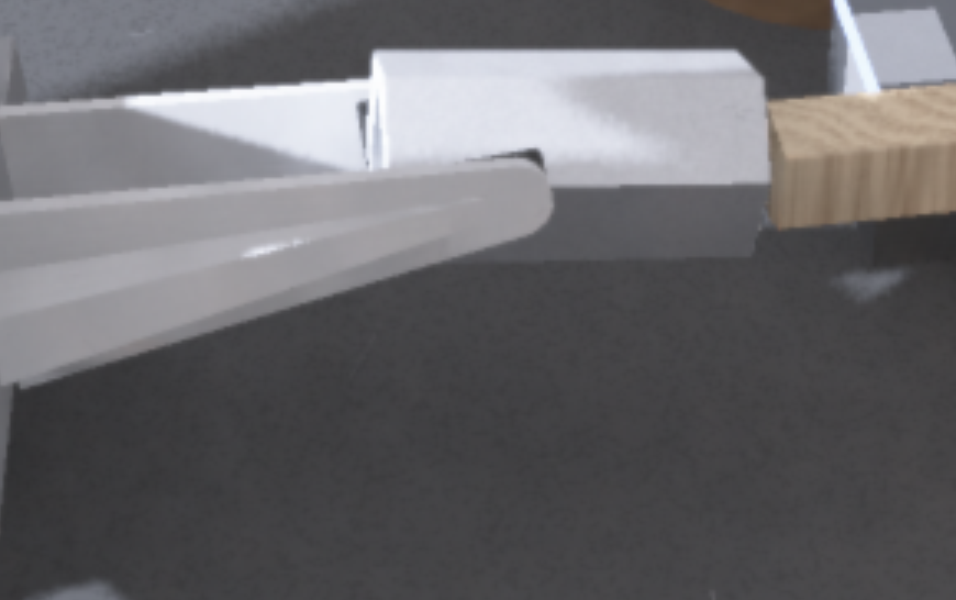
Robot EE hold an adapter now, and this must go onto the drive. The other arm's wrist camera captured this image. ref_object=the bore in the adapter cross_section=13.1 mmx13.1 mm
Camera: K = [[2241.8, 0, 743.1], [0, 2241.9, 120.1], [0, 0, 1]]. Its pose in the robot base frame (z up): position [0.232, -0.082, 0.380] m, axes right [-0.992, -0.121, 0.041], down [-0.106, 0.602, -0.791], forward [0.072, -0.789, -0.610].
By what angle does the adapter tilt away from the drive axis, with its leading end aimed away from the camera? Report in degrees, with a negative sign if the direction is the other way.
4
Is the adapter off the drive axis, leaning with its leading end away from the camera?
Yes
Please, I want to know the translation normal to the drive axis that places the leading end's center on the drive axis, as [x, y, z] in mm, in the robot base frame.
[-0.3, 0.8, -2.0]
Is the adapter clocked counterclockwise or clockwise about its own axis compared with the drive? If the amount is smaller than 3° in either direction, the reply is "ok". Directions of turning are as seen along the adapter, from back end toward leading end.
Clockwise
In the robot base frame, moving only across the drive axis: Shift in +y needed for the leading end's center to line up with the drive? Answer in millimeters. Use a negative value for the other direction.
0.8
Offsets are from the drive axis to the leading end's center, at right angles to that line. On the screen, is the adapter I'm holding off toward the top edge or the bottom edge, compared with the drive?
top
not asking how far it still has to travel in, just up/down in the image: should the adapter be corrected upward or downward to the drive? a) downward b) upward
a
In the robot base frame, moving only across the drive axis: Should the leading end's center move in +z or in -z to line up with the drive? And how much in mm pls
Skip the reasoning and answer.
-z, 2.0 mm
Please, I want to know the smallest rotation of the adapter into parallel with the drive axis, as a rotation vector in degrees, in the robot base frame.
[-2, 6, 0]
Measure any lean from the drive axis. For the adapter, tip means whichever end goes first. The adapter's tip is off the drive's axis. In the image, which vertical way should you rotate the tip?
Up
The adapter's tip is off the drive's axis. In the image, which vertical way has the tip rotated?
Down
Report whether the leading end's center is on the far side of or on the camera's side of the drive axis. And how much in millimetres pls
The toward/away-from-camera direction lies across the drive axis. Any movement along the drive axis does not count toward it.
Unclear from this view: probably between 6.0 mm to the camera's side and 5.0 mm to the far side. I'd look again from closer, or from another side.
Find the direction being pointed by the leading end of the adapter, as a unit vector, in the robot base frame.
[-0.94, -0.32, -0.11]
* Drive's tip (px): (763, 166)
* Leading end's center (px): (745, 152)
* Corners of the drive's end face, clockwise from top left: (756, 110), (773, 159), (769, 222), (753, 172)
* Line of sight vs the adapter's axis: 75°
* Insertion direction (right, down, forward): [0.98, -0.09, 0.19]
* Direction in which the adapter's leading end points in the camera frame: [0.97, -0.01, 0.25]
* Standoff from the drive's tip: 2.3 mm
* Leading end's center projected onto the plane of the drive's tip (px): (762, 151)
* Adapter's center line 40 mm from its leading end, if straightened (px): (442, 182)
